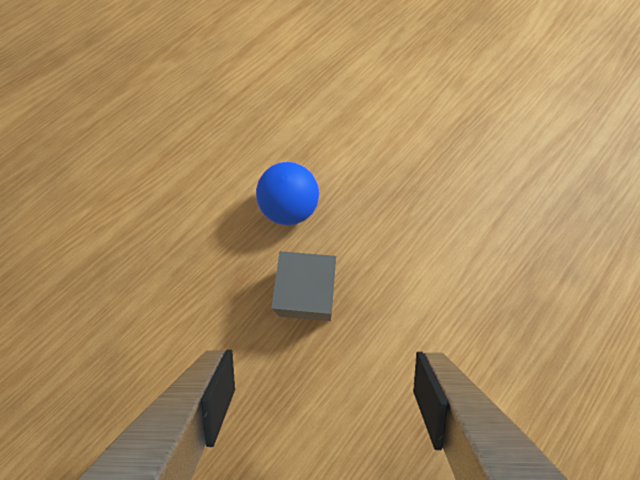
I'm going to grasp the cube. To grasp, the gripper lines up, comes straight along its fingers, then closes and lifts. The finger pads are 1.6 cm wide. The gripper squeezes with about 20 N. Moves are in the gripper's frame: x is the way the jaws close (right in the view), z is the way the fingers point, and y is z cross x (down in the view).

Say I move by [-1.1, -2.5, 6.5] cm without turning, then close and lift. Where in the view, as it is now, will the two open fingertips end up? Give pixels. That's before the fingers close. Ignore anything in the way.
[243, 249] and [364, 249]

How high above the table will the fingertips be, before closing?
2.5 cm

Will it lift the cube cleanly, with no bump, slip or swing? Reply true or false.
true

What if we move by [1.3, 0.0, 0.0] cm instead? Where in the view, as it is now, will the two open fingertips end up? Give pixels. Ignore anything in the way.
[272, 370] and [452, 371]

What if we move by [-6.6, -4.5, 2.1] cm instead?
[66, 228] and [230, 228]

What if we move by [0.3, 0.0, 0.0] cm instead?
[242, 369] and [422, 371]

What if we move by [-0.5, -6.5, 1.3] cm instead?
[216, 174] and [403, 175]
